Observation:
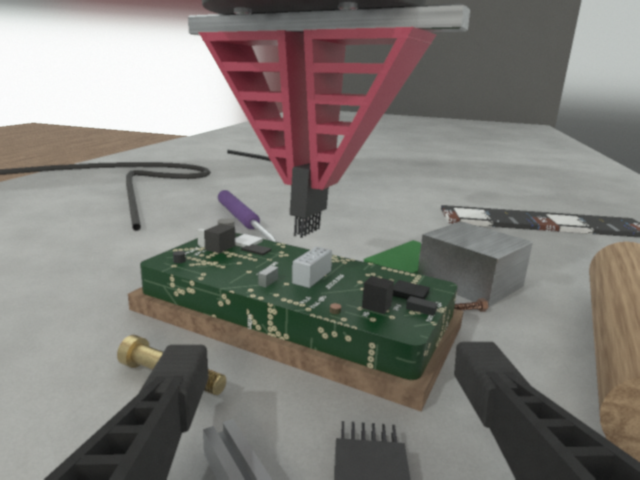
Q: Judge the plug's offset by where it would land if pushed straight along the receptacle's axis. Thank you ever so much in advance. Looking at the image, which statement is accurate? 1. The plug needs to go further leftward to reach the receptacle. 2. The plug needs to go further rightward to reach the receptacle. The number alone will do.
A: 2
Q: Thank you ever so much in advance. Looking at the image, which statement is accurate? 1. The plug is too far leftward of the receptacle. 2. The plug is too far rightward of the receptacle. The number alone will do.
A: 1
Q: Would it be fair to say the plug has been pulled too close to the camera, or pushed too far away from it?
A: pushed
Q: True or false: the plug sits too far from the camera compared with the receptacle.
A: True
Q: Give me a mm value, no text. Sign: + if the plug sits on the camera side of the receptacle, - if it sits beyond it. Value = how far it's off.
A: -3.6
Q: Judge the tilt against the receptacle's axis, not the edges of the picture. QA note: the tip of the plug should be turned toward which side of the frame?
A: Right
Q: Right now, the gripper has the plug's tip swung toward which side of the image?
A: Left
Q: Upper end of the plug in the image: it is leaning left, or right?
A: right
